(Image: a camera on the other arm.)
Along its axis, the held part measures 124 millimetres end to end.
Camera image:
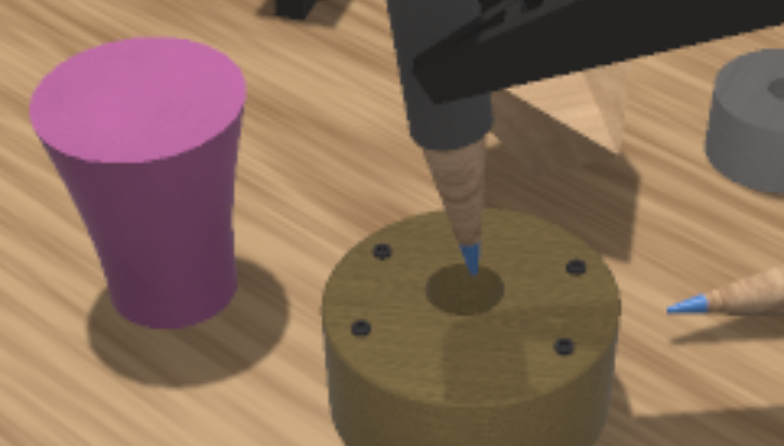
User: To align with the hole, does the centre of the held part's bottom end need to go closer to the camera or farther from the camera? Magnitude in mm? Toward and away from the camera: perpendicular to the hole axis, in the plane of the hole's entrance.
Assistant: farther, 7 mm
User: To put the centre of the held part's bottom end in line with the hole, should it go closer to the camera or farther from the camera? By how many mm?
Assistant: farther, 7 mm
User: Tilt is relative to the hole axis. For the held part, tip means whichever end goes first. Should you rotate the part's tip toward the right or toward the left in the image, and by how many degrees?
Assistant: Toward the left, 8°
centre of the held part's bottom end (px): (474, 272)
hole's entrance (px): (464, 289)
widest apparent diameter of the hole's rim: 80 px
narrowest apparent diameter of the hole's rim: 52 px
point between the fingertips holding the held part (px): (431, 48)
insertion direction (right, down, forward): [0.05, 0.61, 0.79]
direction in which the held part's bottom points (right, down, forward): [0.18, 0.62, 0.76]
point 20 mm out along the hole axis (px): (465, 217)
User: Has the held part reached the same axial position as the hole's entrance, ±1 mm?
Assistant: no
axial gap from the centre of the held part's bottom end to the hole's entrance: 10 mm
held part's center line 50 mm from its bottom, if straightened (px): (477, 68)
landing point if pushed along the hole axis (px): (473, 308)
